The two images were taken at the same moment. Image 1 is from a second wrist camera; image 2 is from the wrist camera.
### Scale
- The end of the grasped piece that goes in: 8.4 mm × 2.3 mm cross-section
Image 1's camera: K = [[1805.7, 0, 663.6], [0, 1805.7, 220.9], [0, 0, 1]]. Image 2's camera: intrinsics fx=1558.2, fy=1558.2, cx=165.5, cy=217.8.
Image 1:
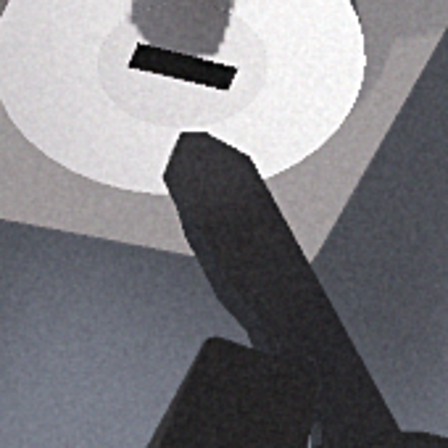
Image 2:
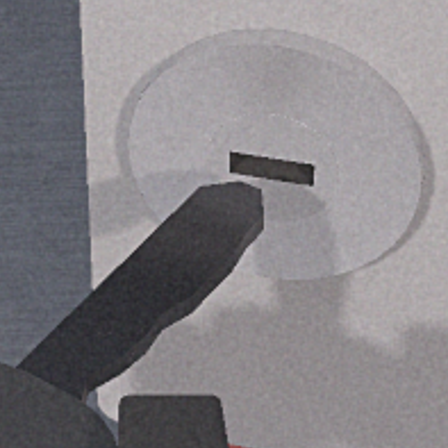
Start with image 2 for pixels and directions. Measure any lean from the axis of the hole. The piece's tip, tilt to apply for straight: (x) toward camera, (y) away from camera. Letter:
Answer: y
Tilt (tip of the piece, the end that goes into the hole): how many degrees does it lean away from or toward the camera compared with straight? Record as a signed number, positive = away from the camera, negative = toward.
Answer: -4.8°
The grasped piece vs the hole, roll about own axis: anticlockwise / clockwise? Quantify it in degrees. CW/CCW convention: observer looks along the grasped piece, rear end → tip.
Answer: 0.0°
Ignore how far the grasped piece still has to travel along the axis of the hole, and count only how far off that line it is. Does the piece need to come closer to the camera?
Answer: No.
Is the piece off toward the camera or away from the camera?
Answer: toward the camera
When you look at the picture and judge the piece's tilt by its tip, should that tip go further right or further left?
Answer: The tip should go further left.
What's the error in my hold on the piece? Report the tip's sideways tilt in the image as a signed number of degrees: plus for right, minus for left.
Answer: 19.2°
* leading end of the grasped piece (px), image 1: (188, 141)
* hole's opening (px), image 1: (183, 67)
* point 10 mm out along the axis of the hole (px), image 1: (189, 146)
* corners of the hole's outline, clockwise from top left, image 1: (137, 42), (239, 67), (227, 91), (126, 66)
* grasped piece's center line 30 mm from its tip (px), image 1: (335, 417)
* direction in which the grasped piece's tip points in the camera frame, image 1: [-0.50, -0.73, 0.46]
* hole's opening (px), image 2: (271, 168)
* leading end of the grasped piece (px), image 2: (250, 193)
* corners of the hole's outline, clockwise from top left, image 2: (230, 151), (314, 164), (313, 186), (229, 172)
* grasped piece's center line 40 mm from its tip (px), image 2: (2, 447)
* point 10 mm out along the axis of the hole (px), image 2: (251, 229)
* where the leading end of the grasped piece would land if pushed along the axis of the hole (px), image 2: (264, 151)
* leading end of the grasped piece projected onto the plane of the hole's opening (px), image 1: (185, 86)
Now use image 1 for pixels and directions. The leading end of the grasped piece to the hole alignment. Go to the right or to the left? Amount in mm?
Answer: 0.0 mm
